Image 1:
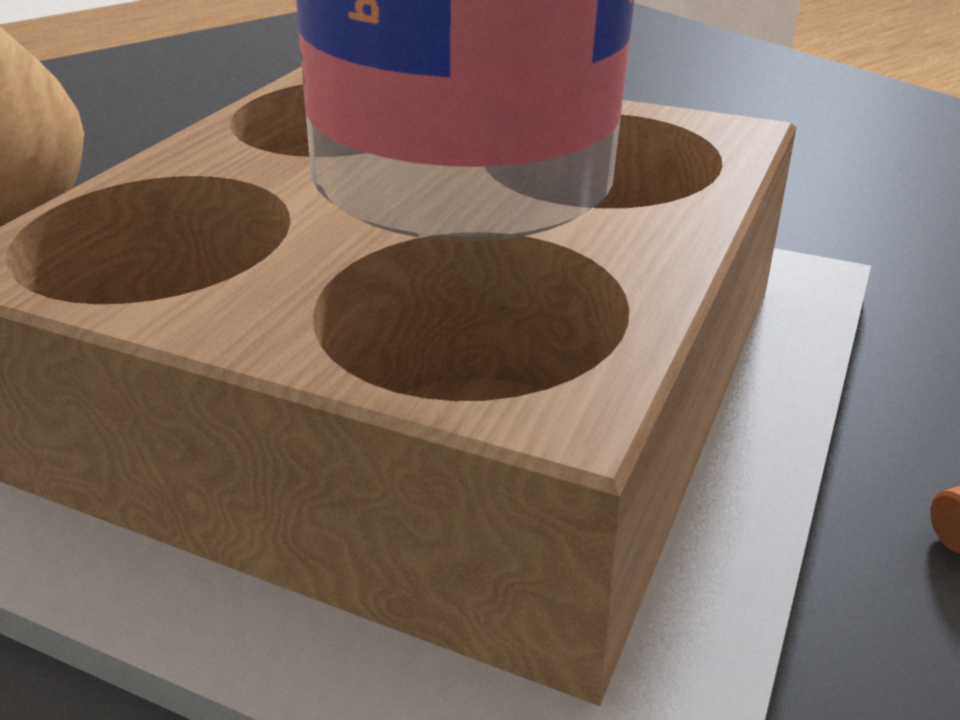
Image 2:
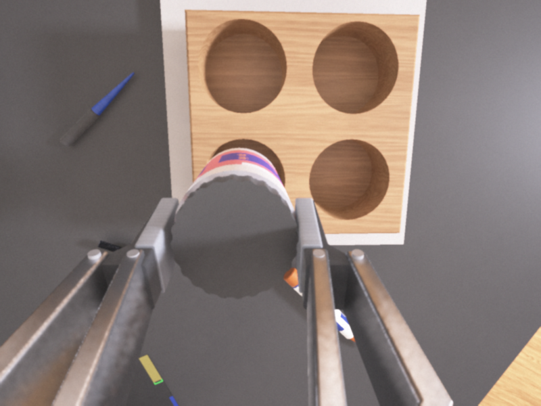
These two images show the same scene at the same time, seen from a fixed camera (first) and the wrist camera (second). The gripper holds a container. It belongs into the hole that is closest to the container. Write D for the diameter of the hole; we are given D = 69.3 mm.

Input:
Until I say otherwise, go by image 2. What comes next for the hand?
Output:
Swing the container's tail end 2° up in the image, pivoting on its leading end. Then guide it straight in.
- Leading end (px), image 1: [462, 174]
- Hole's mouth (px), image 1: [471, 305]
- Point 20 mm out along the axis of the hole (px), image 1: [468, 223]
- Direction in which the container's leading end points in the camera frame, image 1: [-0.03, 0.81, 0.58]
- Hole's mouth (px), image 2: [244, 180]
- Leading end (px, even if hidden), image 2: [239, 187]
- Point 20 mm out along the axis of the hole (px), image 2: [243, 184]
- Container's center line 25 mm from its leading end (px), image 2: [239, 195]
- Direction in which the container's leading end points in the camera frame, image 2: [-0.07, -0.26, 0.96]
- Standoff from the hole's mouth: 31.7 mm
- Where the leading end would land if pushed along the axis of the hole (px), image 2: [241, 181]
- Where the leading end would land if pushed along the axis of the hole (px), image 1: [466, 310]
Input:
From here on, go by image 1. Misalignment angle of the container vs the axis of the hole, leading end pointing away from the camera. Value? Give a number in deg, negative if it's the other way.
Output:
0
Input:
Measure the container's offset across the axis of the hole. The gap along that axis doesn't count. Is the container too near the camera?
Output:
Yes
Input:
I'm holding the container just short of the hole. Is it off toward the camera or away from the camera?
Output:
It's off toward the camera.
